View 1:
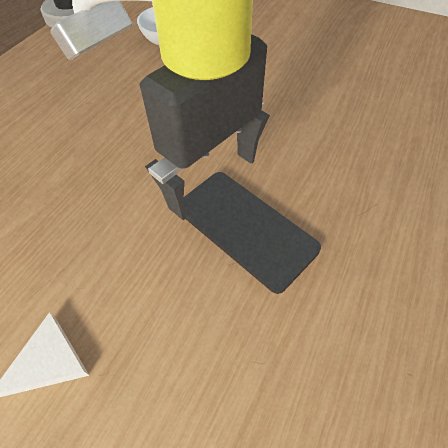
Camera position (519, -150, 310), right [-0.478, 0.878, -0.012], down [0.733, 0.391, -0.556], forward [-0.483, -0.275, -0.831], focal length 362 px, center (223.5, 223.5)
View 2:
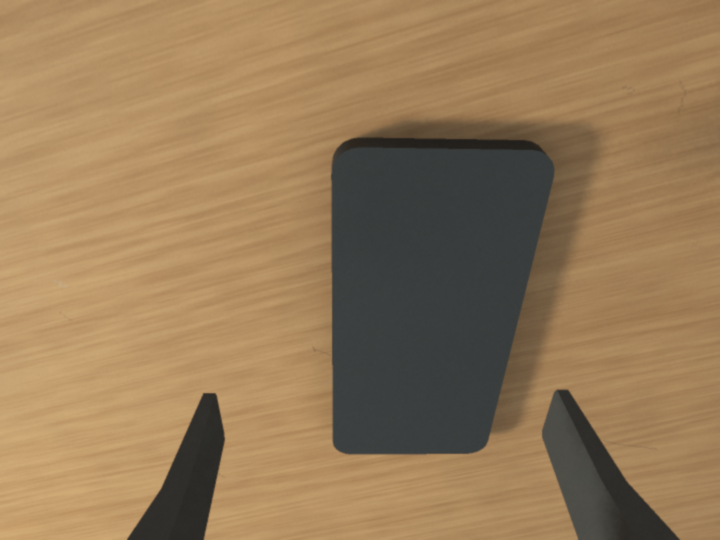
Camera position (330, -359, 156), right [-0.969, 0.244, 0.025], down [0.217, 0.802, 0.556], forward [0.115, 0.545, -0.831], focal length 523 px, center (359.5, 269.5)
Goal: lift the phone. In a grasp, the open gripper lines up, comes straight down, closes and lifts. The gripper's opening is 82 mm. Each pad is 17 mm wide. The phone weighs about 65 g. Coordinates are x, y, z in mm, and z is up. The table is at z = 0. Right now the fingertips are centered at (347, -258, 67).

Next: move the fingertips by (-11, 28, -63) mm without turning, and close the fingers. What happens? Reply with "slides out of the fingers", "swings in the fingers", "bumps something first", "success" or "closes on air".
success
